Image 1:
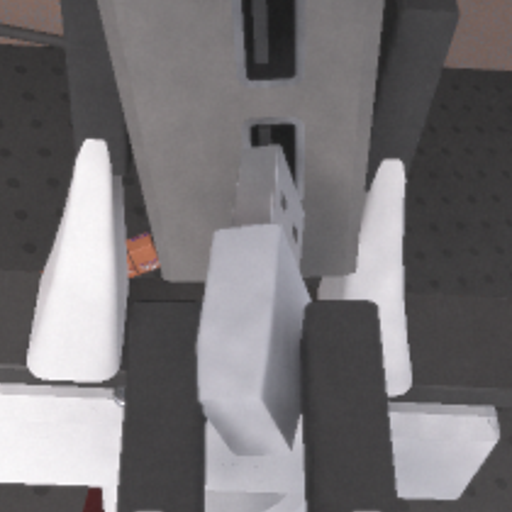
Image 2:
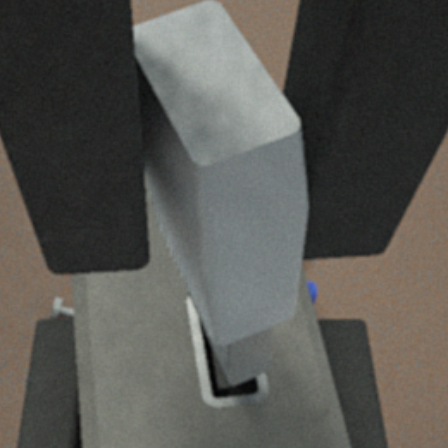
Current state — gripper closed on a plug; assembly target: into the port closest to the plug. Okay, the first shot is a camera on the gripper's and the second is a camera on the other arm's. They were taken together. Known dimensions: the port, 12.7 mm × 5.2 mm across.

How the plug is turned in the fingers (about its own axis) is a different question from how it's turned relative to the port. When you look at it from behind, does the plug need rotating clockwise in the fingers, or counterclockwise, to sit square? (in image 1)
clockwise
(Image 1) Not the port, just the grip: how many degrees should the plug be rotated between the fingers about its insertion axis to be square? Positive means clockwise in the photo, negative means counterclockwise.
17°
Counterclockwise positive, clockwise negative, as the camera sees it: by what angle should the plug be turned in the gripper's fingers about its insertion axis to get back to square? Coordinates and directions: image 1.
-17°
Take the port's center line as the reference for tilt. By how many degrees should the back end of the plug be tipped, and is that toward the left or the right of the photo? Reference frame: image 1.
6°, toward the right.
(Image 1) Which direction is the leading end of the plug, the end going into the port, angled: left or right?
right
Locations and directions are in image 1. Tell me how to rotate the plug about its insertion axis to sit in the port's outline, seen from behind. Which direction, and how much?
Clockwise, 14 degrees
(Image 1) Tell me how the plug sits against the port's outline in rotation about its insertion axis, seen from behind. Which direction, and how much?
Counterclockwise, 14 degrees
